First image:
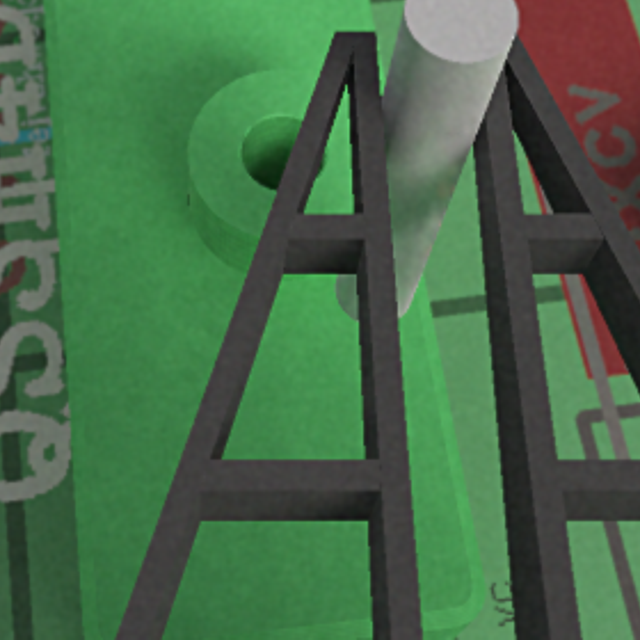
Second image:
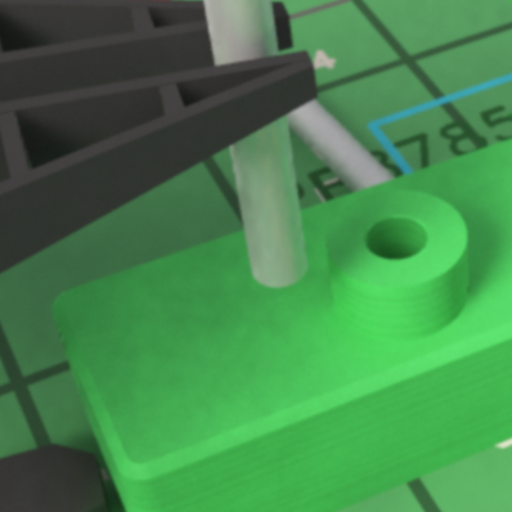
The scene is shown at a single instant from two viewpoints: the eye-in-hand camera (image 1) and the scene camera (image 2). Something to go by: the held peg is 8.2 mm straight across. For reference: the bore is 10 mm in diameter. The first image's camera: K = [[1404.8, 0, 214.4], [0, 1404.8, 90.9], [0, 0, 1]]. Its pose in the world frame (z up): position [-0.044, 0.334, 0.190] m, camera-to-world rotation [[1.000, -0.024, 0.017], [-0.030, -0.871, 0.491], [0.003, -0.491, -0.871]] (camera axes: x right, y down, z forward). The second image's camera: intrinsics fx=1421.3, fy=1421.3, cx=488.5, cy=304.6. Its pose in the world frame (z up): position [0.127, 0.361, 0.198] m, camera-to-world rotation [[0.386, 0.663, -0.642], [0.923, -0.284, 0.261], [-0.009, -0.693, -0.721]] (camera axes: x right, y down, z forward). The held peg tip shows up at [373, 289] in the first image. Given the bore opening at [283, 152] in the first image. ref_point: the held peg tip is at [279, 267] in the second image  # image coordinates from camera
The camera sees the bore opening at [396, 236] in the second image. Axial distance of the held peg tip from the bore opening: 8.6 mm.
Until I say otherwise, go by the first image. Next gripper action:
Shift the held peg 12.6 mm left and 18.7 mm away from the camera. Then push it straight in.

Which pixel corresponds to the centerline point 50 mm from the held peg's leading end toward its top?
[451, 44]

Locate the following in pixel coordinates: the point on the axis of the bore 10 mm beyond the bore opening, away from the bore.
[287, 111]

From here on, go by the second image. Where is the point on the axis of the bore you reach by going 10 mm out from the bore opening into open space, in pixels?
[392, 190]

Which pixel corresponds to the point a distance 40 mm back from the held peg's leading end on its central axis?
[245, 48]

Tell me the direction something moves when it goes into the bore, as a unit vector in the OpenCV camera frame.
[0.01, 0.69, 0.72]

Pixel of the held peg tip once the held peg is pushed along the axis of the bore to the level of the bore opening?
[286, 307]

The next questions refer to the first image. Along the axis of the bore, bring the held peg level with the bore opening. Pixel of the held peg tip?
[365, 318]
